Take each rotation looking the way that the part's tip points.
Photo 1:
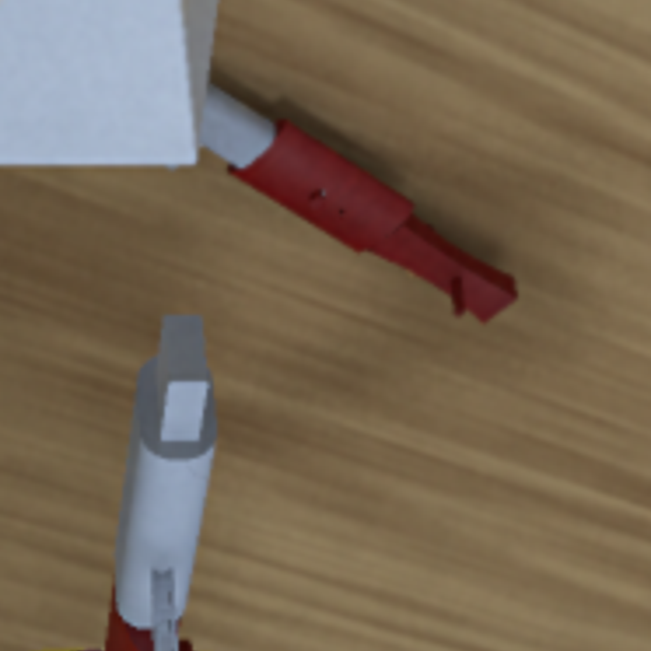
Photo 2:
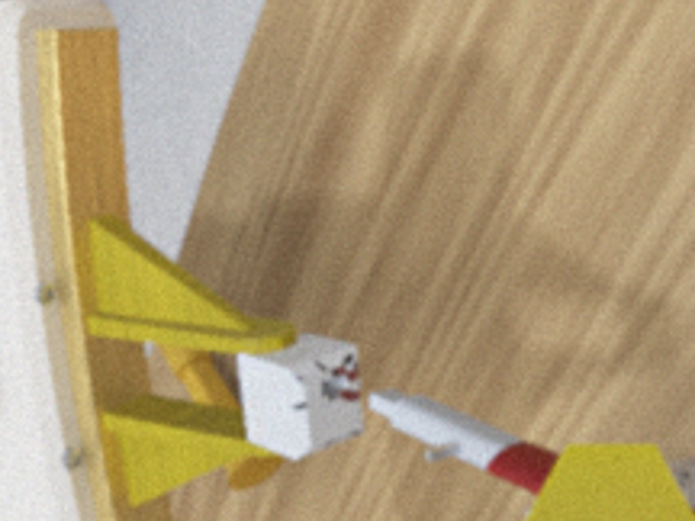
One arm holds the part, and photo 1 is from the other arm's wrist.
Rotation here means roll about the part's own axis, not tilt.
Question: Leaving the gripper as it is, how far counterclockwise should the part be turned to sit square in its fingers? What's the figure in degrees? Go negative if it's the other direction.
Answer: 9
